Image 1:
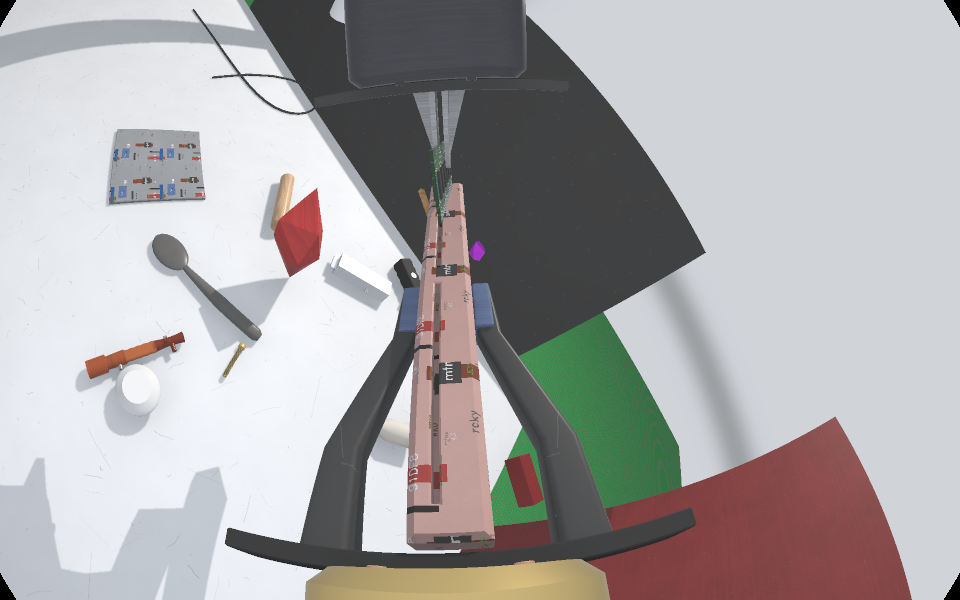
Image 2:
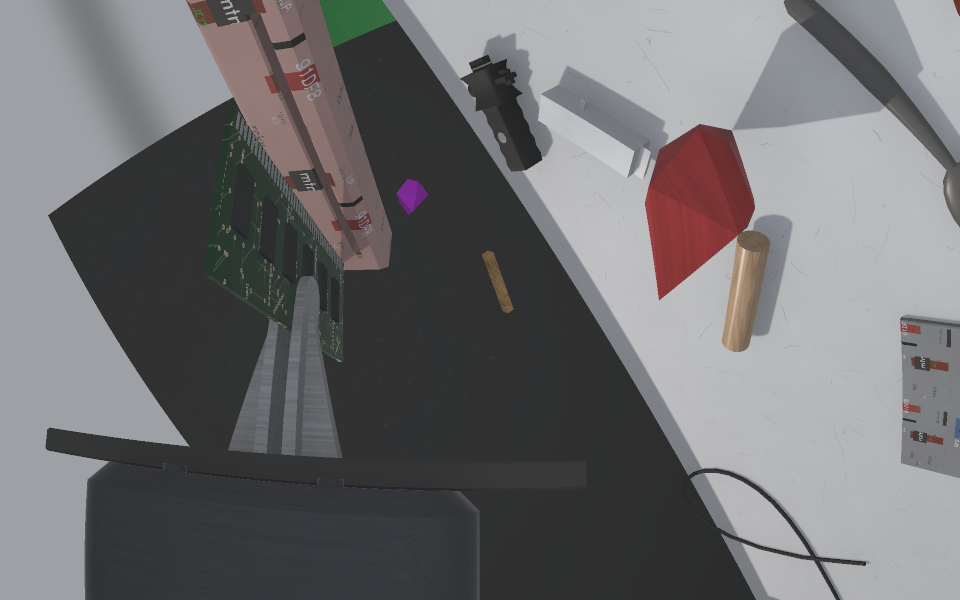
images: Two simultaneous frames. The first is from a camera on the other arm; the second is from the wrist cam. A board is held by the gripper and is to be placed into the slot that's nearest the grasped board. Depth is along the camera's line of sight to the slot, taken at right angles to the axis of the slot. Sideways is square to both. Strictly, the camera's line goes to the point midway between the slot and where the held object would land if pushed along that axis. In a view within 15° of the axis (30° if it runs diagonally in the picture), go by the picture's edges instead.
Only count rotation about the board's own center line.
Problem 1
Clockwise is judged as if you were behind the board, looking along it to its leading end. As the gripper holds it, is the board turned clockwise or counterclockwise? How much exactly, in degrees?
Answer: 0 degrees
